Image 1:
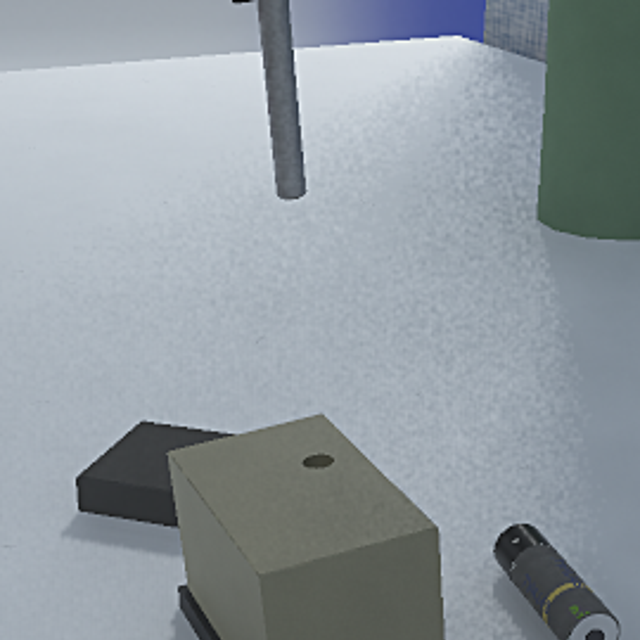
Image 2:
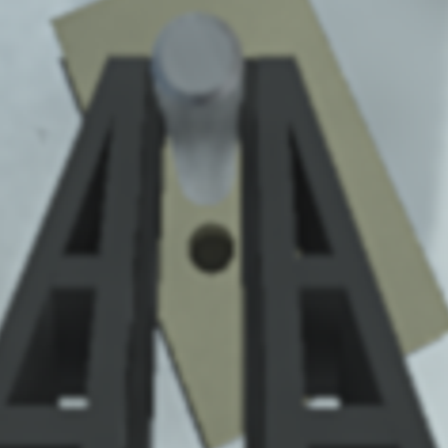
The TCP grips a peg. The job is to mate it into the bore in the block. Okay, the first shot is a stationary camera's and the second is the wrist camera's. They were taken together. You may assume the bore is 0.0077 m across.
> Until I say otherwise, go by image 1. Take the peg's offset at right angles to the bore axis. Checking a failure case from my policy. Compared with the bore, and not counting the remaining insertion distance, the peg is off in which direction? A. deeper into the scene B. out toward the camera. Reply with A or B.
B
